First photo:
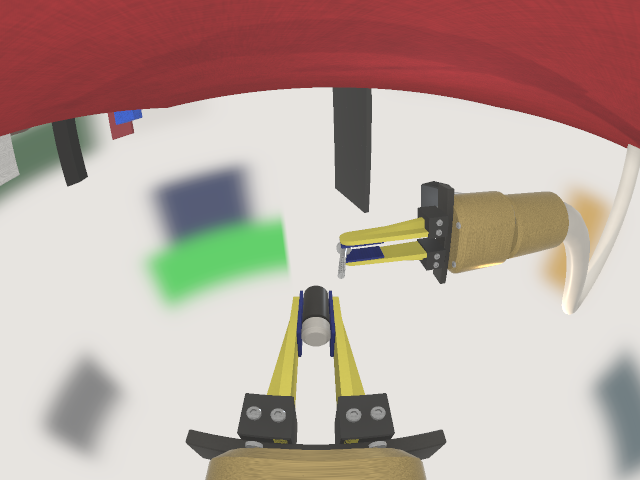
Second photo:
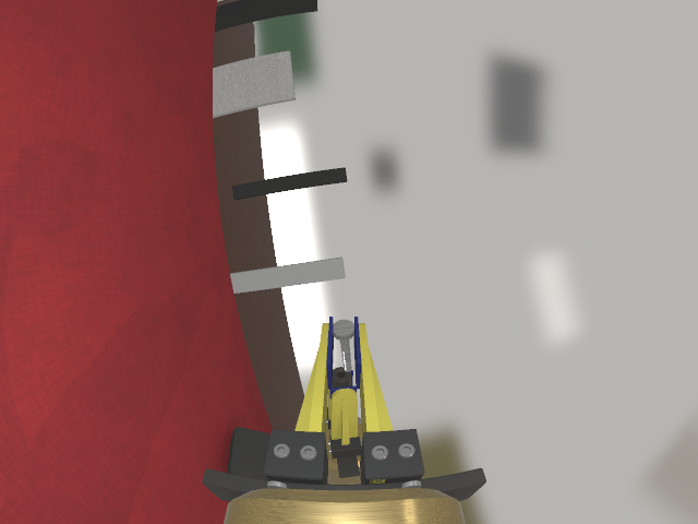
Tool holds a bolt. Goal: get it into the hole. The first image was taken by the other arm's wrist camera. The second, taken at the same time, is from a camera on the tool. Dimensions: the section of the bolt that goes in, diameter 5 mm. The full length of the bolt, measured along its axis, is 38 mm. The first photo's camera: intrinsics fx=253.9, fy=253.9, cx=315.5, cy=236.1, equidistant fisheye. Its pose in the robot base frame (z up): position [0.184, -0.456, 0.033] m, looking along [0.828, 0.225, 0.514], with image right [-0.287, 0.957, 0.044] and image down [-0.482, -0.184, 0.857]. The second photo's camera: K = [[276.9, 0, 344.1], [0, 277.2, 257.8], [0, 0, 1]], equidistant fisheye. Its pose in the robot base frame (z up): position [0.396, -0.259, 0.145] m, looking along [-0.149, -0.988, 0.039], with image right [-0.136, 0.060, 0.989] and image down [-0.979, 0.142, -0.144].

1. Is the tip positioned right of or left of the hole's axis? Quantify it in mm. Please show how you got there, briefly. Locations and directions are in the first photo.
Tip at [341, 276], hole at [315, 294]
Gap along the axis ≈ 23.3 mm
Pushed straight in, it lands at [344, 297]
Its miss has a component of 28.2 px right
Scale that way ≈ 1.69 px/mm
Offset = 28.2 / 1.69 = 16.7 mm
Answer: 16.7 mm right
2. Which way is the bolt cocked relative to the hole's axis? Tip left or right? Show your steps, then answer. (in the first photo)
Tip at [341, 276]
30 mm back along its center line: [343, 252]
If it were straight, that would be at [337, 254]
The difference has a component of 5.9 px right
At about 1.29 px/mm, that's 5.9 / 1.29 = 4.6 mm
Its tail end leans asin(4.6 / 30) = 9° that way, so its tip points left
Answer: left
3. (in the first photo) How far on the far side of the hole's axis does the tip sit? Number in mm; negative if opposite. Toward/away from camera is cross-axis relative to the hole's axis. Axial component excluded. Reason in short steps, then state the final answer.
The first photo: tip at [341, 276], hole at [315, 294]
The second photo: tip at [347, 368], hole at [341, 373]
Let g be the gap along the axis, d the offset away from the first photo's camera, and s the offset to the right in the first photo
s ≈ 16.7 mm
In the first photo it looks 12.5 mm out along the axis: 0.61 g - 0.79 d + 0.07 s = 12.5
In the second photo it looks 4.1 mm across the axis (right is positive): 1.0 d + 0.03 s = 4.1
Solving: g = 23.2 mm, d = 3.6 mm
Answer: 3.6
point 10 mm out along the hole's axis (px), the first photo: [315, 285]
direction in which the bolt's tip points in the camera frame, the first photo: [-0.14, 0.49, -0.86]
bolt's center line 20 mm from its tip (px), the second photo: [345, 349]
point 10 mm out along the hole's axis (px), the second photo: [340, 364]
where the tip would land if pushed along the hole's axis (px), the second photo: [347, 391]
